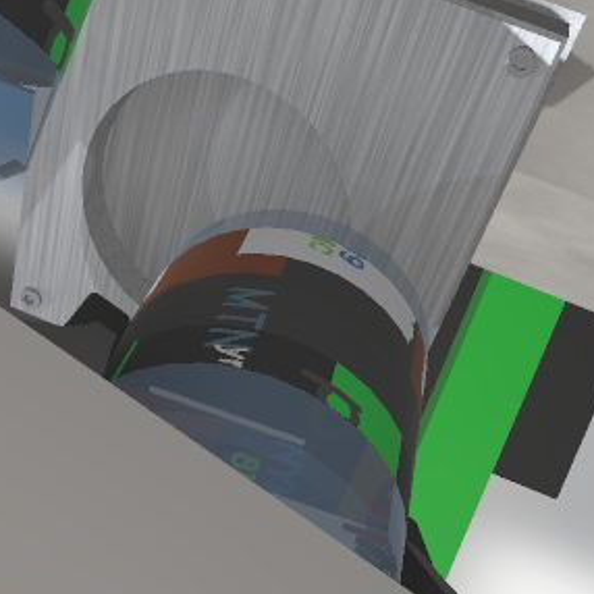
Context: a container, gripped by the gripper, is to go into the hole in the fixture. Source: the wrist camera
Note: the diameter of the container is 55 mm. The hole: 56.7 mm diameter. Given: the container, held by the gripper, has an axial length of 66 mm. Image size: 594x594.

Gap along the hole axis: 10 mm
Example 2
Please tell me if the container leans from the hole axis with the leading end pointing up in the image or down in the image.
Up
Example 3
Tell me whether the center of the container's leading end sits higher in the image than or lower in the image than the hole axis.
Lower
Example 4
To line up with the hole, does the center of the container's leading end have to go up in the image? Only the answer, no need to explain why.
Yes
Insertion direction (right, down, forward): [0.29, -0.53, 0.79]
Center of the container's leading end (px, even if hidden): (288,335)
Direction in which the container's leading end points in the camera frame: [0.22, -0.58, 0.78]
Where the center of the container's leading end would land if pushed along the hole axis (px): (300,313)
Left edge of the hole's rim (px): (82,202)
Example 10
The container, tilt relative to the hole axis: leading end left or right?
Left
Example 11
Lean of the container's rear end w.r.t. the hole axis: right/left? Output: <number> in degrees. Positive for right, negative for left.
4.3
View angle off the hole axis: 29.0°
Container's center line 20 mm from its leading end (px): (267,392)
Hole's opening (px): (211,217)
